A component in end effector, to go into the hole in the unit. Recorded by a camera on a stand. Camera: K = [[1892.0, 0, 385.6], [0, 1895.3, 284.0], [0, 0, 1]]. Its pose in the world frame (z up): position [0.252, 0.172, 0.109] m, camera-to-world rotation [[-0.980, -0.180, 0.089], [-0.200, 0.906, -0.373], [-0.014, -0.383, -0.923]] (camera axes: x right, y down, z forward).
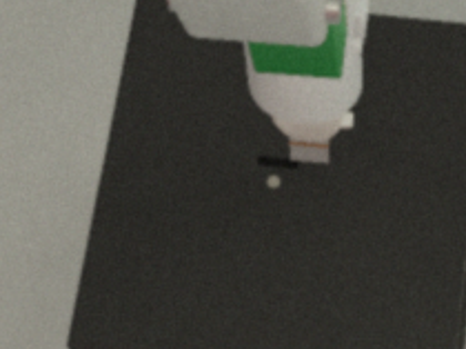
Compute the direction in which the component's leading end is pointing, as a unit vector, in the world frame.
[0.00, 0.08, -1.00]
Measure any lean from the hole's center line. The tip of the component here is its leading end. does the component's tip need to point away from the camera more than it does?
yes
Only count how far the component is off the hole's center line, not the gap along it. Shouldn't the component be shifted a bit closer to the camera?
No
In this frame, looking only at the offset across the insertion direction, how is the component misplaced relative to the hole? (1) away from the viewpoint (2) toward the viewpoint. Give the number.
2
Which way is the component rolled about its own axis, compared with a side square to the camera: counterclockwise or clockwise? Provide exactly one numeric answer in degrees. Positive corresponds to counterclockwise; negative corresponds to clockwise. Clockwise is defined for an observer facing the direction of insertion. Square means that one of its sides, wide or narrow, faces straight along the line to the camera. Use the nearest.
-10
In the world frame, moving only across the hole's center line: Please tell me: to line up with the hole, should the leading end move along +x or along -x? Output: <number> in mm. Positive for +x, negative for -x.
+5.6
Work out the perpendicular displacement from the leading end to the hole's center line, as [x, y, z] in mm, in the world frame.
[5.6, 0.9, 0.0]
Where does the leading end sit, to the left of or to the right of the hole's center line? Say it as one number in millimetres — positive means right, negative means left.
+5.6
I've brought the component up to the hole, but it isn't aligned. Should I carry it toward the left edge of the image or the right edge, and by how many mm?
The left edge, 5.6 mm
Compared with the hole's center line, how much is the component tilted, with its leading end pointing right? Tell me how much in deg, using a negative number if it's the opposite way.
-1
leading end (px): (310, 158)
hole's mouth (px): (277, 162)
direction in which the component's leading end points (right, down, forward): [0.00, 0.45, 0.89]
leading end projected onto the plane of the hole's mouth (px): (311, 163)
